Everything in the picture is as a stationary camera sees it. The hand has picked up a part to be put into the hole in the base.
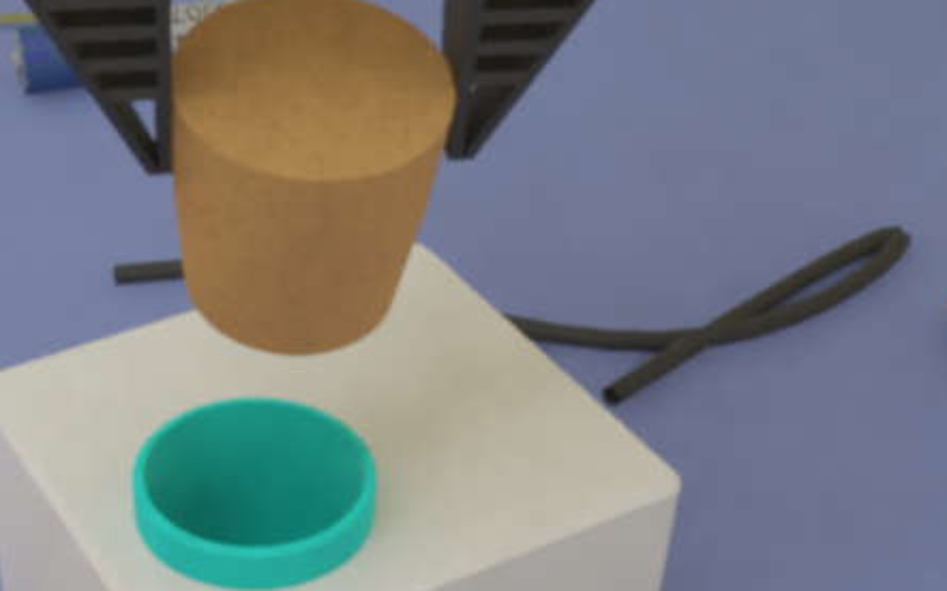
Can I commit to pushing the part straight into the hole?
No. Swing the part's top 4° left and 12° to the far side, pivoting on its bottom. Move the part 0.0051 m left. Then guide it straight in.
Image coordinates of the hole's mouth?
[254, 471]
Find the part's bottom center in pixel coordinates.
[290, 276]
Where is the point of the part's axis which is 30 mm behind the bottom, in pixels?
[309, 108]
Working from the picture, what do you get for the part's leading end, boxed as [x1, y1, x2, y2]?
[184, 202, 394, 356]
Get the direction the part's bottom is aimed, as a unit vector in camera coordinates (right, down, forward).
[-0.06, 0.61, 0.79]
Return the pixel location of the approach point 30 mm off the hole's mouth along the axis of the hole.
[253, 308]
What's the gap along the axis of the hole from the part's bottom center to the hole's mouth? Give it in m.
0.0354 m
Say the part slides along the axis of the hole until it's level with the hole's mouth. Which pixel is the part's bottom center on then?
[288, 471]
